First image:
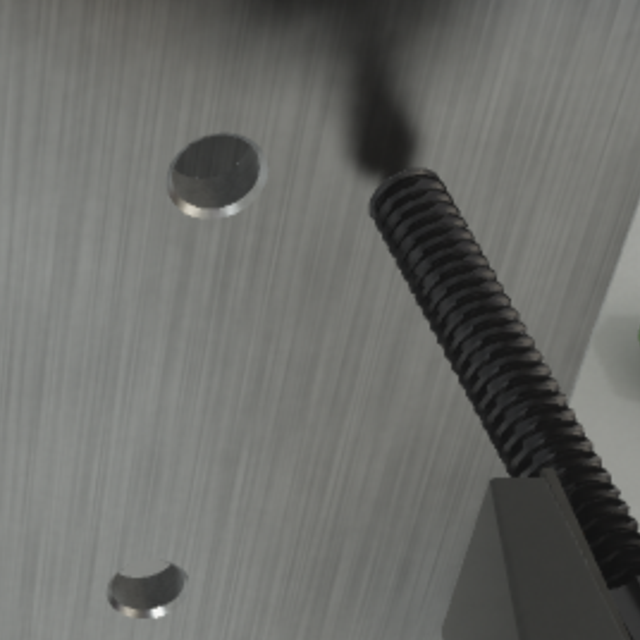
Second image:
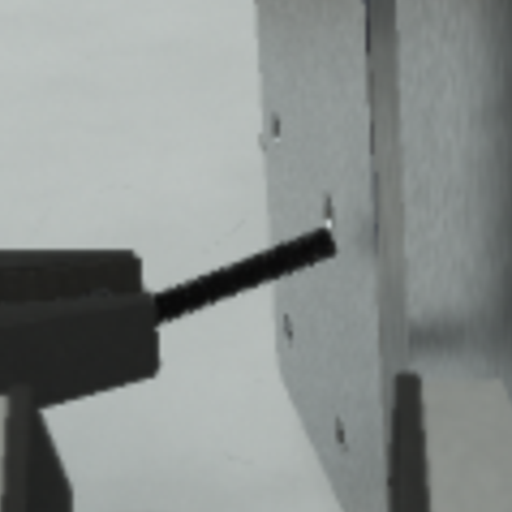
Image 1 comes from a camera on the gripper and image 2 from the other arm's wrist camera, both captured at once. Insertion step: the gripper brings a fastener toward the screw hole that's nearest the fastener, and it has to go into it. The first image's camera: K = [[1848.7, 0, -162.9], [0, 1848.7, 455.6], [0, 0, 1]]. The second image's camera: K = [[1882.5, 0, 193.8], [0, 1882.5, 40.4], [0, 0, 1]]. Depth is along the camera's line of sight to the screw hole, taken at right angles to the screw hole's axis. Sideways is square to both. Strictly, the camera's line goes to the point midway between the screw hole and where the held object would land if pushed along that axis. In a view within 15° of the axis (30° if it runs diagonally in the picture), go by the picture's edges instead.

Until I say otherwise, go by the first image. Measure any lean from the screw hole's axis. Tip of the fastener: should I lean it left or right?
Right.
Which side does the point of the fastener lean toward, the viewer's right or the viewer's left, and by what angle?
The viewer's left, 5°
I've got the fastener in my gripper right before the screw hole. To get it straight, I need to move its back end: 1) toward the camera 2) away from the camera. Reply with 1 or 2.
1
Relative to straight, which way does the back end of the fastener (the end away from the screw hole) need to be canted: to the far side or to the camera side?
Camera side
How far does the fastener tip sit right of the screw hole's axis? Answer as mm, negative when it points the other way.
10.6
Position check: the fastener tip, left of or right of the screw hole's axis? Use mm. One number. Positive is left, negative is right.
-10.6
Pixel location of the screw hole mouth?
(217, 176)
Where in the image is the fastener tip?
(403, 193)
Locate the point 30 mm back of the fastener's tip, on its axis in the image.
(609, 567)
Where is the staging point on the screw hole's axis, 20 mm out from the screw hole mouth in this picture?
(274, 366)
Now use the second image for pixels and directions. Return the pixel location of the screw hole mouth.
(328, 211)
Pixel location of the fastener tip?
(330, 241)
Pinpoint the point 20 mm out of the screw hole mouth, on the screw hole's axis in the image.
(201, 228)
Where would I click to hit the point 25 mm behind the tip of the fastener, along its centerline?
(176, 302)
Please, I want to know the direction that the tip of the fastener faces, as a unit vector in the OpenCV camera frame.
[0.91, -0.33, 0.25]
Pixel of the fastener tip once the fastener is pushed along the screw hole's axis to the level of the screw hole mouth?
(347, 238)
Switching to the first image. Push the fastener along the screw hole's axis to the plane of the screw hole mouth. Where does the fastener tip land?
(394, 172)
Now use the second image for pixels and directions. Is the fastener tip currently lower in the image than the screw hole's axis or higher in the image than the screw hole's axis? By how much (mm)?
lower, 4.4 mm
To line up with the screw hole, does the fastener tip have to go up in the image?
yes
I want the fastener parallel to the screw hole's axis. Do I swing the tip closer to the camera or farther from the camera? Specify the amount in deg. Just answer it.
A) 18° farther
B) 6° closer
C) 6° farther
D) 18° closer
B
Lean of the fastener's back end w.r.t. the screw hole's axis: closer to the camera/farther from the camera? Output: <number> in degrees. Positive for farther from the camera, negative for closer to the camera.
-6
